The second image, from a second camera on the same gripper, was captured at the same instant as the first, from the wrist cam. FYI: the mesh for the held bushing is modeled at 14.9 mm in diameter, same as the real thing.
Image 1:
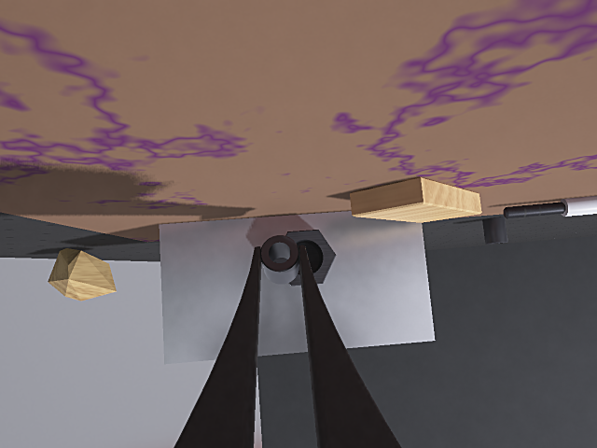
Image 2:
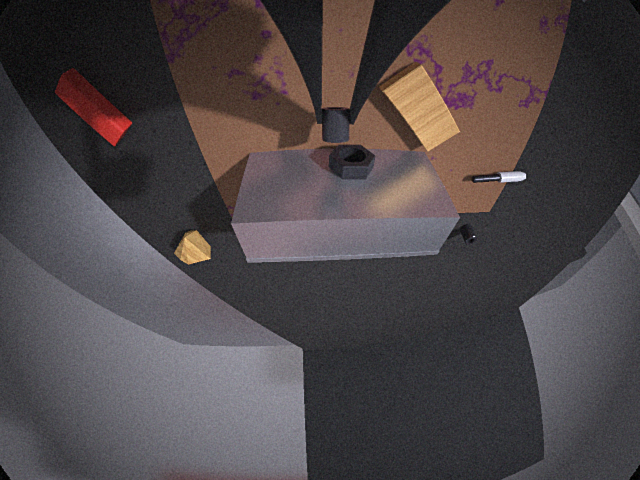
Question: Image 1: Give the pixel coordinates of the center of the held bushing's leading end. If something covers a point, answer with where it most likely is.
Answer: (281, 267)
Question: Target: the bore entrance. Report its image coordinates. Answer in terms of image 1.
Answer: (305, 257)
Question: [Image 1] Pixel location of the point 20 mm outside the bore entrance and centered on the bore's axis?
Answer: (308, 255)
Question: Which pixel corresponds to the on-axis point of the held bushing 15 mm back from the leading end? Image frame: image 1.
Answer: (279, 255)
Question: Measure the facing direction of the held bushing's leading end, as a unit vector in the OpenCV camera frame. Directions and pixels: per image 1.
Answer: [0.00, 0.40, 0.92]
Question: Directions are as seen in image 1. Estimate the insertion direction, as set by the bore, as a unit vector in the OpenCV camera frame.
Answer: [-0.04, 0.12, 0.99]
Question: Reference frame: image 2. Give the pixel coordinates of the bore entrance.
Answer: (352, 154)
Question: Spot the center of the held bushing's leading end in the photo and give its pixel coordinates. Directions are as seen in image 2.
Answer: (335, 139)
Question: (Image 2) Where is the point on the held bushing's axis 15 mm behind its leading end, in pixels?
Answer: (335, 113)
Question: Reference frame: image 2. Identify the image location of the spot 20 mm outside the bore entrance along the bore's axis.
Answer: (355, 125)
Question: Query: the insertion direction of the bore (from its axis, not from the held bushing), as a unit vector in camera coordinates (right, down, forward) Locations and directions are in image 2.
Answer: [0.00, 0.58, 0.81]
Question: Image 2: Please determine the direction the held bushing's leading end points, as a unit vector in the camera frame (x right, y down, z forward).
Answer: [0.03, 0.79, 0.61]
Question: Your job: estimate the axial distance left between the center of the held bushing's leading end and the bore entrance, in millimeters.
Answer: 13.0 mm
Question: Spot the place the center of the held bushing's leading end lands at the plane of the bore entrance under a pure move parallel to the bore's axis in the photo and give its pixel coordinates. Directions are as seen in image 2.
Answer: (334, 158)
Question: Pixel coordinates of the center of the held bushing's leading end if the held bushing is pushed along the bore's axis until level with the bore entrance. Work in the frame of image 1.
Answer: (281, 267)
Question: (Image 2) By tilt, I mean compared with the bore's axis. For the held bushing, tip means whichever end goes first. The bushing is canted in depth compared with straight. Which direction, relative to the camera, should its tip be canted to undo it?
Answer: Away from the camera
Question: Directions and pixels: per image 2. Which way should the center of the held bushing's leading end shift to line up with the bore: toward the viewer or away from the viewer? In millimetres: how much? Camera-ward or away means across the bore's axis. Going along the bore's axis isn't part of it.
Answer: away, 5.5 mm
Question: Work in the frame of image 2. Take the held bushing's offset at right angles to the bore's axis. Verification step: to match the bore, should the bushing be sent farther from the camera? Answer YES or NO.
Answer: YES
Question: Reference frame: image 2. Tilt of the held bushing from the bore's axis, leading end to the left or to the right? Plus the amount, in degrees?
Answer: right, 3.8 degrees
